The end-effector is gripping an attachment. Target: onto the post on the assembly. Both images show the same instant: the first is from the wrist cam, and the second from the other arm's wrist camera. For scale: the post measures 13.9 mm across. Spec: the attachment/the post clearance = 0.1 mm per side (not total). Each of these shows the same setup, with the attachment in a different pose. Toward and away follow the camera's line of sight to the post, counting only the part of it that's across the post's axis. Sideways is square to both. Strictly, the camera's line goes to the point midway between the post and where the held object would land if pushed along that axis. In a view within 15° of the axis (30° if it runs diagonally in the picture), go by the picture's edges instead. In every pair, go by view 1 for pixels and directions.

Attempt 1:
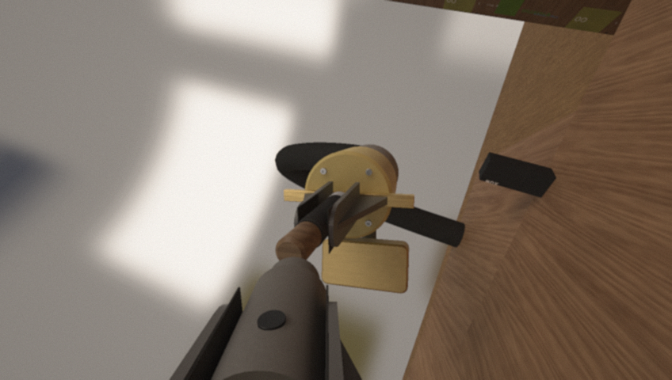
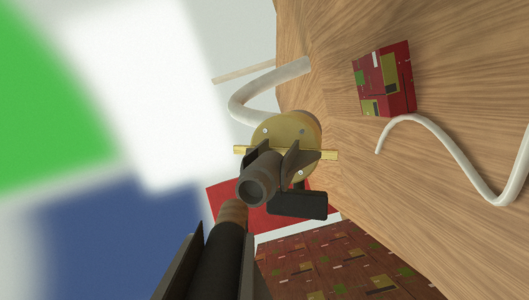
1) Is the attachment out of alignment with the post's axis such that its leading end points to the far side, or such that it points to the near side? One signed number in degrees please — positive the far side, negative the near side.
+11
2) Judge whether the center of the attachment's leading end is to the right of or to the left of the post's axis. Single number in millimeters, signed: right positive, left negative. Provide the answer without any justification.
+7.9
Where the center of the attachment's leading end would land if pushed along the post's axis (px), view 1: (306, 264)

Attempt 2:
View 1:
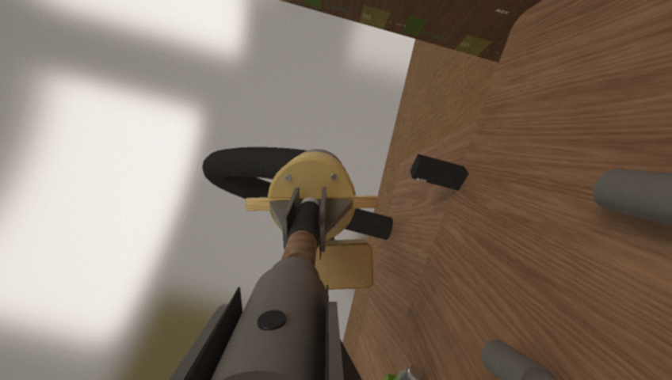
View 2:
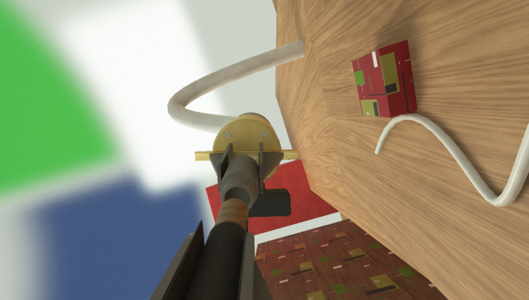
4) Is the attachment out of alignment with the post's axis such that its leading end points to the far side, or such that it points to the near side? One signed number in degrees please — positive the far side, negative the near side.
0
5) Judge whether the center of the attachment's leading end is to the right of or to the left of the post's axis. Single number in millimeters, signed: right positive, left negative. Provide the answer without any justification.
0.0
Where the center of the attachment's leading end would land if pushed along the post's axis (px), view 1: (297, 265)

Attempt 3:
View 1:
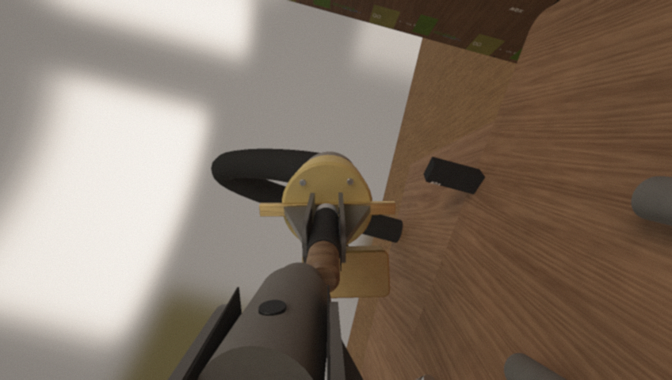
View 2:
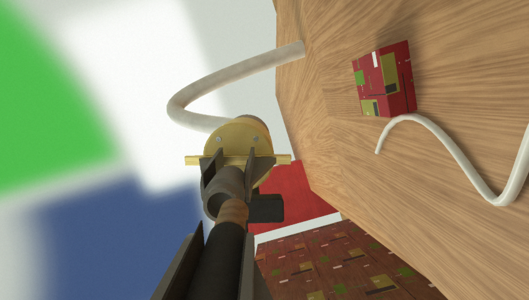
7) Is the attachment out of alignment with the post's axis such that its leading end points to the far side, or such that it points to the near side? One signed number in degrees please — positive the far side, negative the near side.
+7
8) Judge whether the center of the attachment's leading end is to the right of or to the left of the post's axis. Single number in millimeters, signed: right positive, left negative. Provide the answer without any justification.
-7.5
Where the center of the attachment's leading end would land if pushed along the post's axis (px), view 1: (301, 280)

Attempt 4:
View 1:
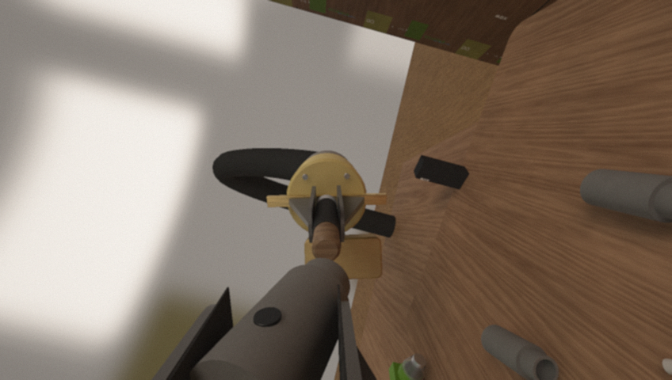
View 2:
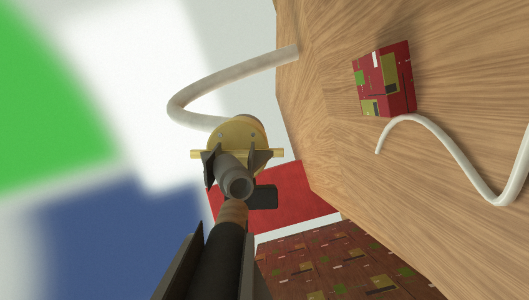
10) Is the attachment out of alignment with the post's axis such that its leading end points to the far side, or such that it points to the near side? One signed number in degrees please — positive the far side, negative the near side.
0
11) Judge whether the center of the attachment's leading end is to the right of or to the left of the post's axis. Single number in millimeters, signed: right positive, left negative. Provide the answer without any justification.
-0.2
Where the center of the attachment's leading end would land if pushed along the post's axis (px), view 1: (325, 244)

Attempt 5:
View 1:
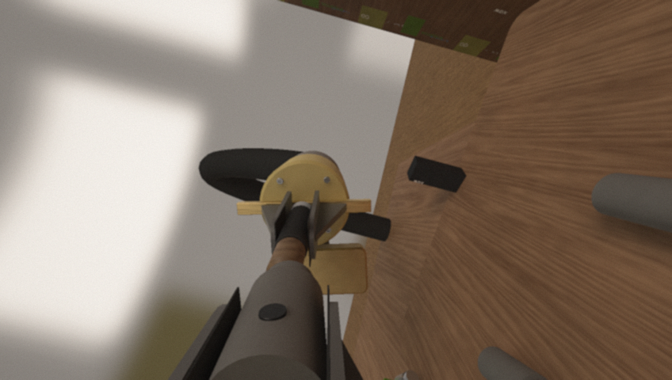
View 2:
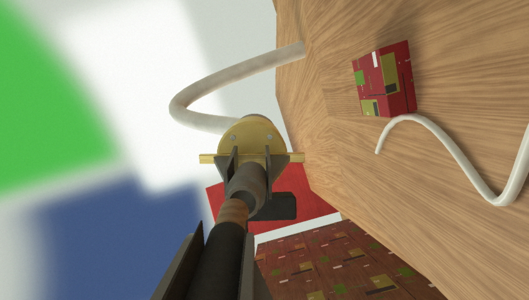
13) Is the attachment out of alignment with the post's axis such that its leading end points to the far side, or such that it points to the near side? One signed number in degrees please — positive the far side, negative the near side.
+5
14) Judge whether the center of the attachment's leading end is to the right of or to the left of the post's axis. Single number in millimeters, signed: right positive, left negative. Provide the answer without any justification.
+3.1
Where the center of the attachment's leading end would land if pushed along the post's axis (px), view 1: (291, 275)
